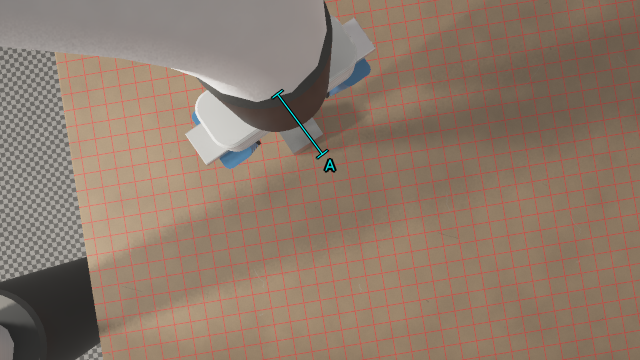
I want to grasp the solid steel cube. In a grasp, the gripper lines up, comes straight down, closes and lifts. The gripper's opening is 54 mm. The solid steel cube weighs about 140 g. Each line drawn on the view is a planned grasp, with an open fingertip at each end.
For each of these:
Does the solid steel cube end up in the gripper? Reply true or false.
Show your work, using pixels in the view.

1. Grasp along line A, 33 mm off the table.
Open fingertips: (277, 94) and (322, 154)
Way in: clear.
Between the pads: nothing. They close 6 mm short of it.
Answer: false
